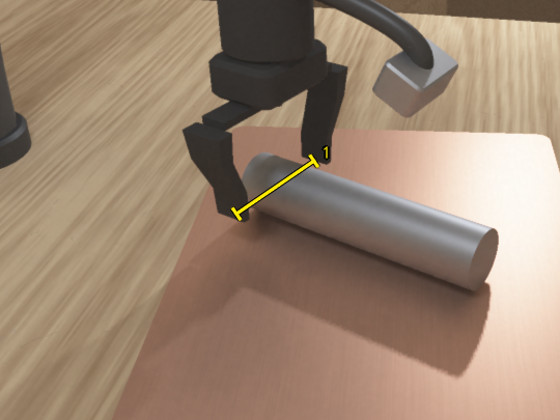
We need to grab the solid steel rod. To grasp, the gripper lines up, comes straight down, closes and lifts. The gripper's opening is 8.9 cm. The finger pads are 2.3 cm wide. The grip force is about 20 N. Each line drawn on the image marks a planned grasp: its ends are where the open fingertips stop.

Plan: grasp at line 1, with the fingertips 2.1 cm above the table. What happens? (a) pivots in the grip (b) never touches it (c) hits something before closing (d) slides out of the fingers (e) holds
a
